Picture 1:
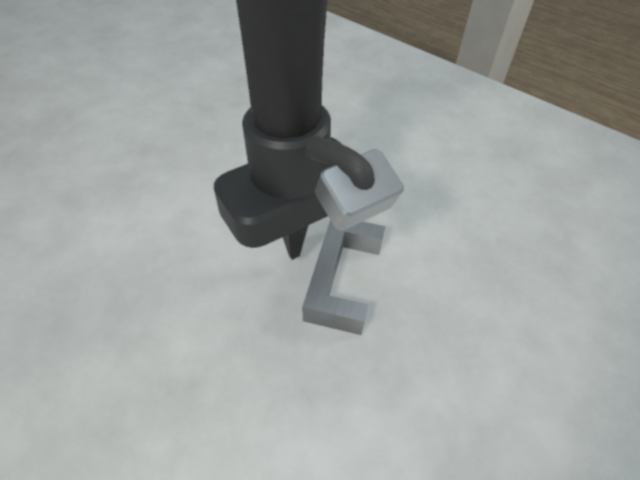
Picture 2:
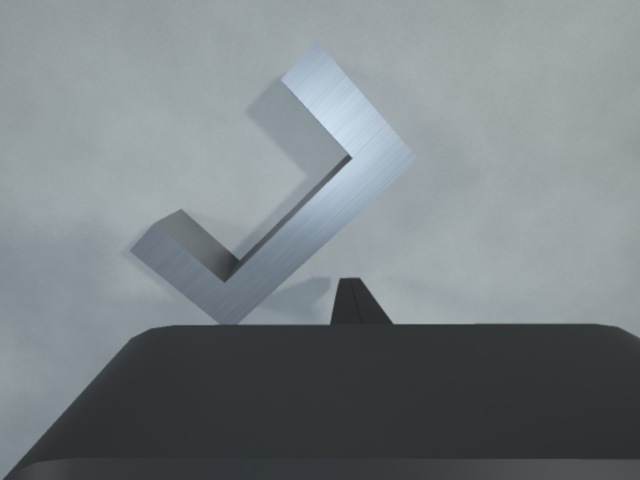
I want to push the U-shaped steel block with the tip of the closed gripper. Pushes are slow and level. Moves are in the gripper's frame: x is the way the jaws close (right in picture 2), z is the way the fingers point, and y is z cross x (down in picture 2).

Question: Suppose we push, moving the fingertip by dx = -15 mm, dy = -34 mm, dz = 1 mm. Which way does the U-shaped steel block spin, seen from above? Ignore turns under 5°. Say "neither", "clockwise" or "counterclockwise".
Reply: counterclockwise
